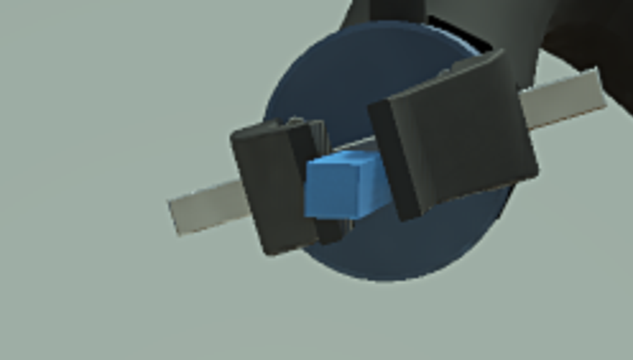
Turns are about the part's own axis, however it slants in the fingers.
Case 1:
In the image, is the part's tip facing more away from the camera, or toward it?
Toward

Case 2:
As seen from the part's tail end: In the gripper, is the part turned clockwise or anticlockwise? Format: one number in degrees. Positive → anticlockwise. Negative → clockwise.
19

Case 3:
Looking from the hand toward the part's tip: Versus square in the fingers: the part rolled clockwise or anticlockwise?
Anticlockwise

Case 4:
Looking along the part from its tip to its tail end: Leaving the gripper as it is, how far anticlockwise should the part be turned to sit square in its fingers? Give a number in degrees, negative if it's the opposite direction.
19

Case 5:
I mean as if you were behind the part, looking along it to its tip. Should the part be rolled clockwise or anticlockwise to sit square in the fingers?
Clockwise
